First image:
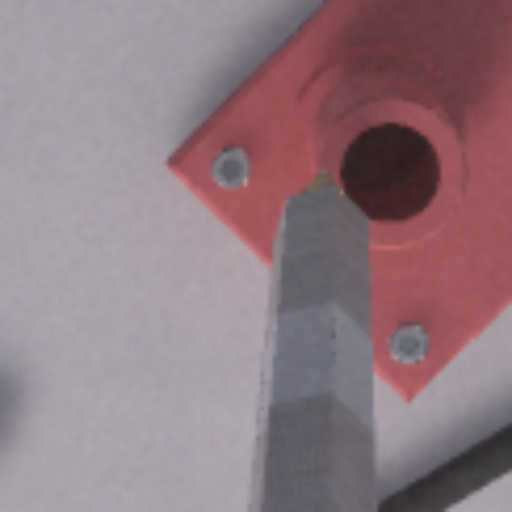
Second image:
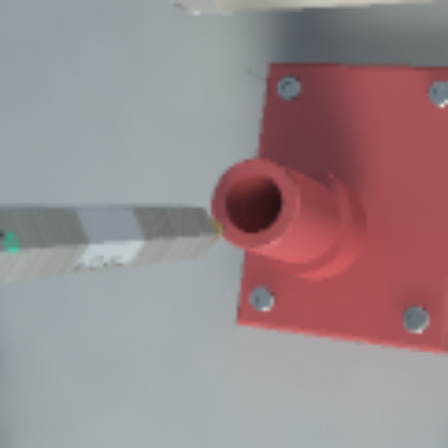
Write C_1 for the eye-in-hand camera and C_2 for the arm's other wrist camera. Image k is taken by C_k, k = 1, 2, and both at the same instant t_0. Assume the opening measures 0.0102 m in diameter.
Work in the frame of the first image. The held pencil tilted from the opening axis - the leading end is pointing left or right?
Right

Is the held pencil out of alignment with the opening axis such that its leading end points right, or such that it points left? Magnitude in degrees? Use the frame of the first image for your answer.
2° right

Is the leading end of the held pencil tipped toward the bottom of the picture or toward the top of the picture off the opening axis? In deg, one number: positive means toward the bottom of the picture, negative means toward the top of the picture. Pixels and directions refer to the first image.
-9

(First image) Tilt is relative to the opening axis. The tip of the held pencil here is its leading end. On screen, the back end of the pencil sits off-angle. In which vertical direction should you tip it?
Up

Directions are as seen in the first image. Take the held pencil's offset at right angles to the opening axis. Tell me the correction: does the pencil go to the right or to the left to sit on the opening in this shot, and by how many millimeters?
To the right, 7 millimeters
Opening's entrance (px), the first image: (390, 173)
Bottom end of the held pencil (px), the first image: (323, 174)
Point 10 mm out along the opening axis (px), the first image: (396, 189)
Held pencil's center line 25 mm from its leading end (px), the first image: (320, 260)
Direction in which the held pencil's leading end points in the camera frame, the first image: [-0.02, -0.33, 0.94]
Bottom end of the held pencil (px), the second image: (223, 229)
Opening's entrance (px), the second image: (253, 203)
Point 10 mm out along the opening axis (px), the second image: (231, 194)
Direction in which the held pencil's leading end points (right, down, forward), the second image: [0.43, 0.02, 0.90]
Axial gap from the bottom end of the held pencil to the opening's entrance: 0 mm
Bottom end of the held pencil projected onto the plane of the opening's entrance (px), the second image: (223, 229)
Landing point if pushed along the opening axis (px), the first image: (323, 174)

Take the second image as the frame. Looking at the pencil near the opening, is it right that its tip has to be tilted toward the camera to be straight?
Yes

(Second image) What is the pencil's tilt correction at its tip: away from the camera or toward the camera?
The tip needs 7° toward the camera.

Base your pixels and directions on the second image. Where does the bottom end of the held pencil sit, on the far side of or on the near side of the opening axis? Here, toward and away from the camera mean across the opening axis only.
Far side
